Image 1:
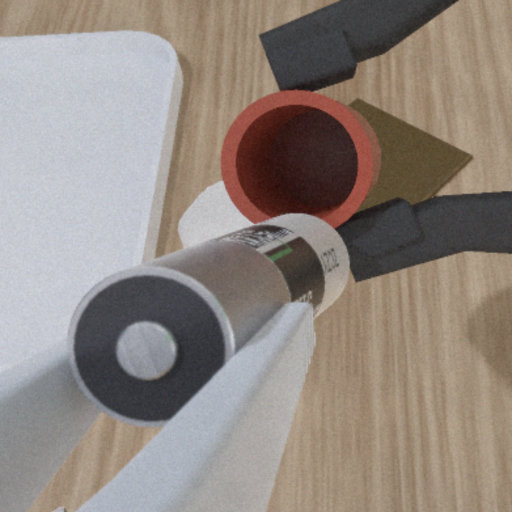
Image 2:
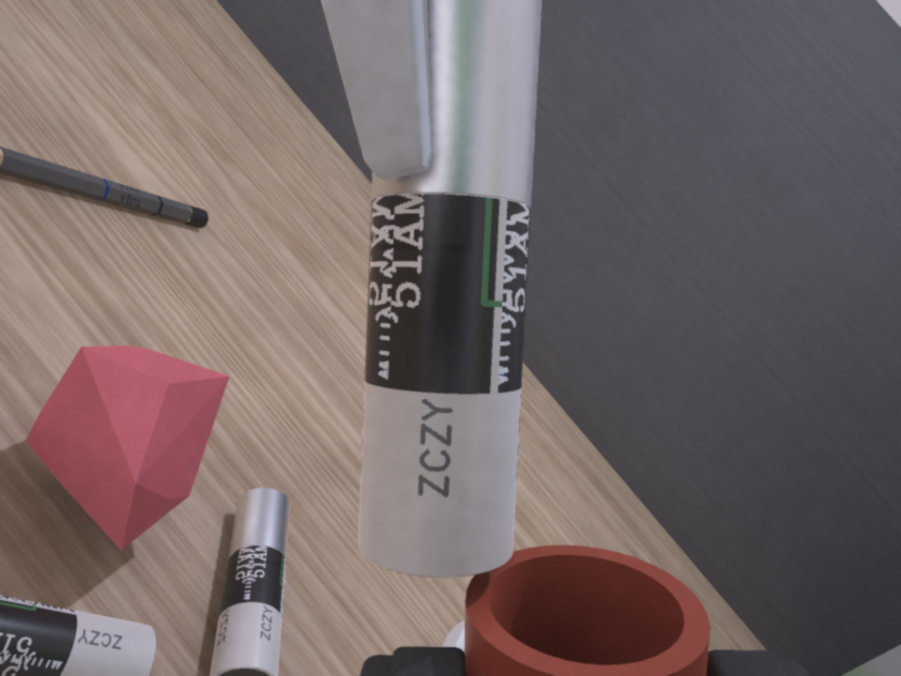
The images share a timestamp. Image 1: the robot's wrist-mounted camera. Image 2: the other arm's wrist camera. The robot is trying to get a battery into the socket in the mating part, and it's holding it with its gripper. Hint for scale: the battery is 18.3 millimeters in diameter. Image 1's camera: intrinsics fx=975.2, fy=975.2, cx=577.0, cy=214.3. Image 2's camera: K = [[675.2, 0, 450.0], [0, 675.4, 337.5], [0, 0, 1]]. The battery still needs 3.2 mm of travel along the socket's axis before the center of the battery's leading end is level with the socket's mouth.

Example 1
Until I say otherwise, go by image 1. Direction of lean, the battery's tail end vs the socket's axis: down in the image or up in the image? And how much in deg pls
1 degree down

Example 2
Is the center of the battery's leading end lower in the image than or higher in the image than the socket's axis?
Lower

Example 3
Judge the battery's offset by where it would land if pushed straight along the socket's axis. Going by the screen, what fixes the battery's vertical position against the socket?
Bring it higher

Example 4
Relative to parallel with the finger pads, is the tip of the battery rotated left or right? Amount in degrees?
1 degree left

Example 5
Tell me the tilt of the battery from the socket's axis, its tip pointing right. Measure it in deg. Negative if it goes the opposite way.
7
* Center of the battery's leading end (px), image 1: [298, 264]
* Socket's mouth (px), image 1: [297, 164]
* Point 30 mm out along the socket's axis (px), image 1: [273, 170]
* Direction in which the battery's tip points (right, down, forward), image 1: [-0.03, -0.09, 1.00]
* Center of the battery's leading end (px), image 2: [435, 548]
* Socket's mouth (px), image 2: [583, 602]
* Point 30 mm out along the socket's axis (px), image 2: [597, 336]
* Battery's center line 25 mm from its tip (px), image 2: [445, 337]
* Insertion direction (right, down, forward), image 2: [-0.01, 0.98, 0.18]
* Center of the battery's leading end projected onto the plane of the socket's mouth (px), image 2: [435, 572]
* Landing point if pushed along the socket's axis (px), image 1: [300, 262]
